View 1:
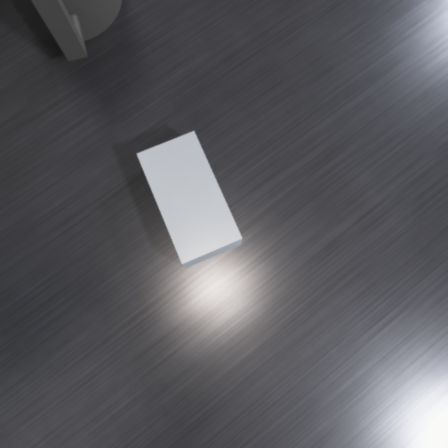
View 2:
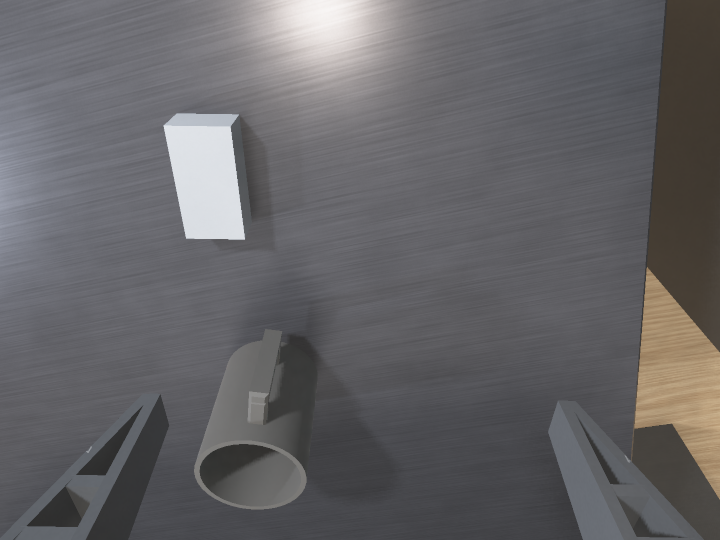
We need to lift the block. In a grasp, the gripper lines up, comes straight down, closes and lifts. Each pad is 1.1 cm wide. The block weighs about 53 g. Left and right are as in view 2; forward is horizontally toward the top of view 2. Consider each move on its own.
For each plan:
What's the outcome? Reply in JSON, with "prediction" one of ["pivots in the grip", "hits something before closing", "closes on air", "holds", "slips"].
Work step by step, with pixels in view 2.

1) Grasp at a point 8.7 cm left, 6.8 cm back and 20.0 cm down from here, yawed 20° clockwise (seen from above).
Open fingertips: (153, 219) and (298, 265)
Their height above the table: 1.3 cm
Way in: clear.
The fingers overlap it by 1.0 cm from their tips.
They meet a corner or a slope.
That's too steep for friction to hold.
Answer: {"prediction": "slips"}

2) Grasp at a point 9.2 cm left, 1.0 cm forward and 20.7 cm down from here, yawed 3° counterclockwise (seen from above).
Open fingertips: (121, 122) and (285, 116)
Their height above the table: 0.6 cm
Way in: clear.
The fingers overlap it by 1.7 cm from their tips.
Width at the pads: 3.6 cm
Once gripped, the pads press on it head-on.
Weight: about 53 g
Center of mass: (211, 178), 3.4 cm horizontally from the middle of where it's gripped
The pads can hold that.
Answer: {"prediction": "holds"}

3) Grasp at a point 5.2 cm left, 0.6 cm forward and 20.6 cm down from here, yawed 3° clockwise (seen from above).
Open fingertips: (190, 120) and (356, 132)
Their height above the table: 0.7 cm
Way in: a finger hits the block at (176, 137).
Answer: {"prediction": "hits something before closing"}

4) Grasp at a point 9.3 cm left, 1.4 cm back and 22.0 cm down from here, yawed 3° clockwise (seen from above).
Open fingertips: (136, 145) and (289, 156)
Their height above the table: -0.8 cm
Way in: a finger hits the table at (295, 153).
Answer: {"prediction": "hits something before closing"}

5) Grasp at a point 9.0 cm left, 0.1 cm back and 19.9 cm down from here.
Open fingertips: (124, 141) and (289, 144)
Their height above the table: 1.4 cm
Way in: clear.
The fingers overlap it by 0.9 cm from their tips.
Width at the pads: 3.5 cm
Once gripped, the pads press on it head-on.
Weight: about 53 g
Center of mass: (211, 178), 2.3 cm horizontally from the middle of where it's gripped
The pads can hold that.
Answer: {"prediction": "holds"}
